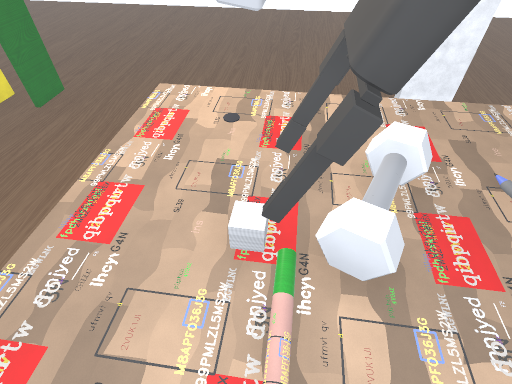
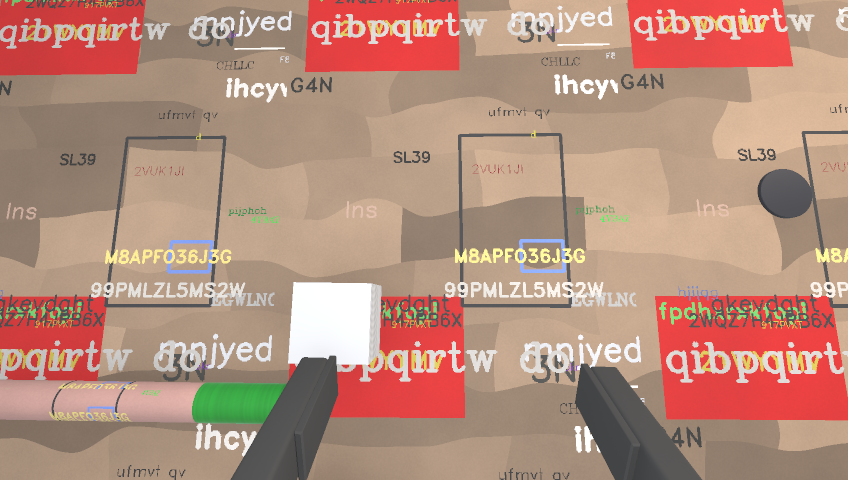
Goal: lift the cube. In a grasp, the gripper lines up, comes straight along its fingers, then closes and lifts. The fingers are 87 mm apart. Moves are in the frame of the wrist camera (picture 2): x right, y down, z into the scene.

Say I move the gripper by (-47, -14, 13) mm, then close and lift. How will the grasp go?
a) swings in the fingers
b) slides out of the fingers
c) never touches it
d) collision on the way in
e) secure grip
e

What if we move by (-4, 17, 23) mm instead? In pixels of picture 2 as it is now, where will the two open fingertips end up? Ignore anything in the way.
(340, 395) and (545, 402)

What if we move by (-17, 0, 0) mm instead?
(290, 374) and (529, 382)
